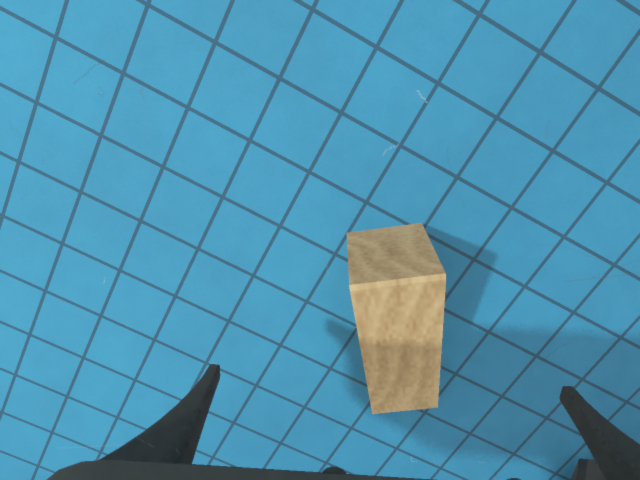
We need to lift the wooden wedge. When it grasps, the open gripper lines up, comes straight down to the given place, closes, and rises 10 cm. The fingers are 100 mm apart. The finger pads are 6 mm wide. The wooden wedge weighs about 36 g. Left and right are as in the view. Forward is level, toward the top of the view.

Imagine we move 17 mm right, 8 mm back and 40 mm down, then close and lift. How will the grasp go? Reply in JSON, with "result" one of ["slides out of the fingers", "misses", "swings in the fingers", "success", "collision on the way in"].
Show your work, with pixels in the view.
Open fingertips: [289, 323] and [556, 339]
Their height above the table: 19 mm
Way in: clear.
The fingers overlap it by 12 mm from their tips.
Width at the pads: 30 mm
Once gripped, the pads press on it about 10° from head-on.
Weight: about 36 g
Center of mass: [395, 316], 4 mm horizontally from the middle of where it's gripped
The pads can hold that.
Answer: {"result": "success"}

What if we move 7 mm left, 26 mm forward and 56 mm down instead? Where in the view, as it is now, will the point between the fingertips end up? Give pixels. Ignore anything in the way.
[359, 231]

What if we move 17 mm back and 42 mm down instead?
[376, 347]

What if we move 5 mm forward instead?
[390, 367]

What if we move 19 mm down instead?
[383, 344]
